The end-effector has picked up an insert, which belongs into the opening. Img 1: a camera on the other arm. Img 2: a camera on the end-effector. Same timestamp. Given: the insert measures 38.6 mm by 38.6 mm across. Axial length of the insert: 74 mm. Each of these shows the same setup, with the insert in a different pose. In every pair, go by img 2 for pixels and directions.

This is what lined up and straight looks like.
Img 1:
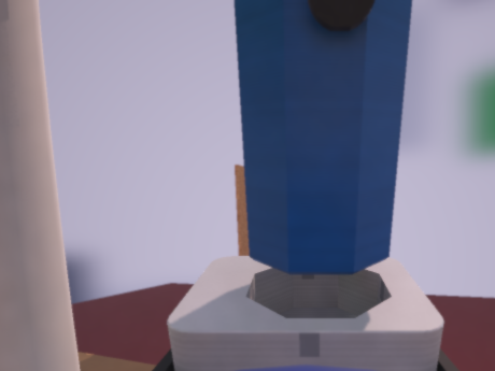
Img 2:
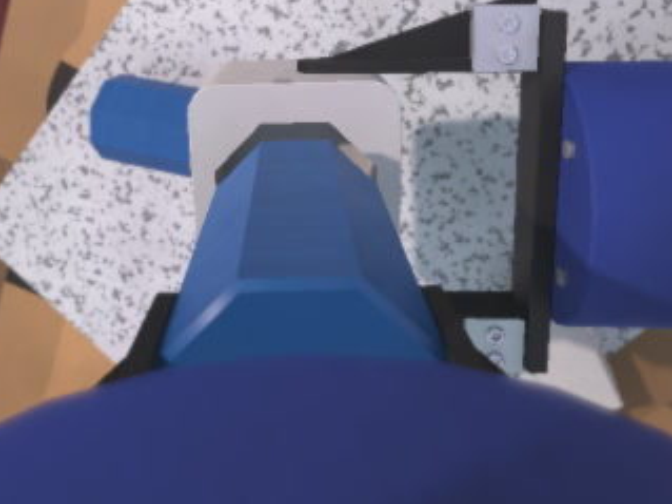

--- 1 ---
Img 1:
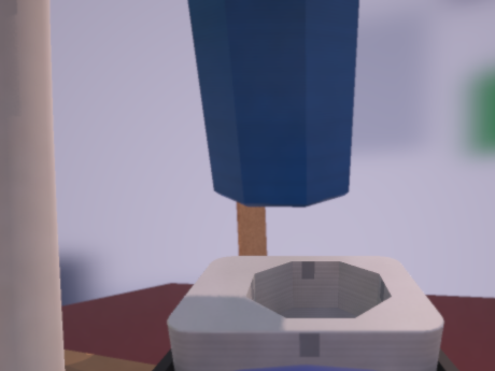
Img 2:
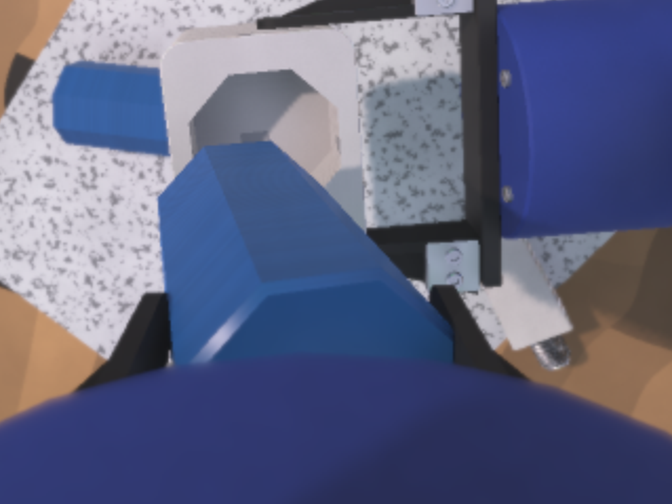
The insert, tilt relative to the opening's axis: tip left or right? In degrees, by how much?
Left, 8°
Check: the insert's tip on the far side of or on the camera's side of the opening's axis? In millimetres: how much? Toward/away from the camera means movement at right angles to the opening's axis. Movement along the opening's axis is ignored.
Far side, 10.1 mm

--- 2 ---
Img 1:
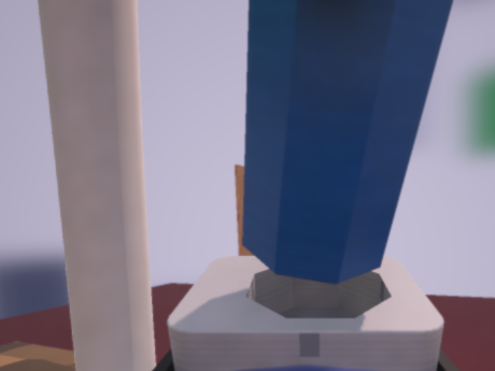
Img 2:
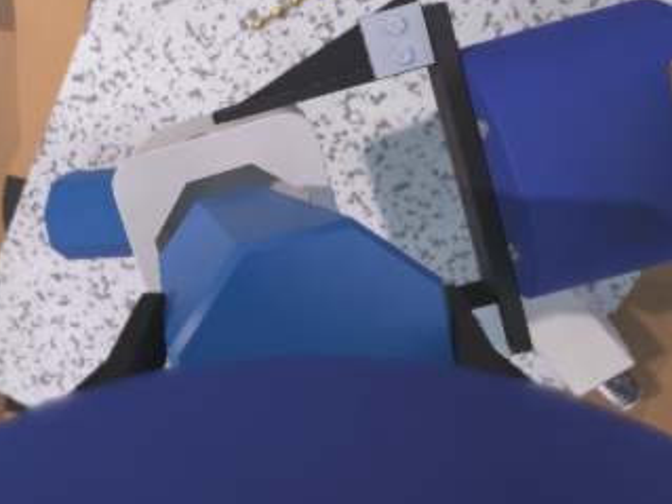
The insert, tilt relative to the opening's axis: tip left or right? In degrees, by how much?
Left, 8°
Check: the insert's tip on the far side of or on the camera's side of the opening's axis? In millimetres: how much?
Far side, 1.5 mm

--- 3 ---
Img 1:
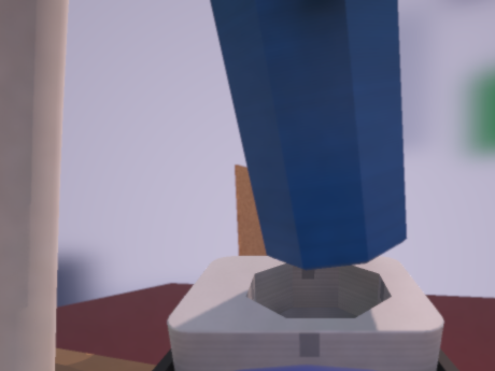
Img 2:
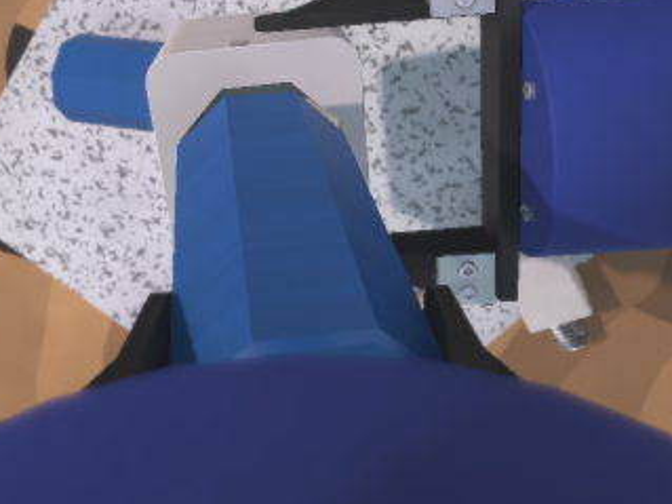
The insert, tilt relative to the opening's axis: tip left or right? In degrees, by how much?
Left, 4°
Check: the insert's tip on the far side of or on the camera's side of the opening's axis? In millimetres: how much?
Camera's side, 5.0 mm
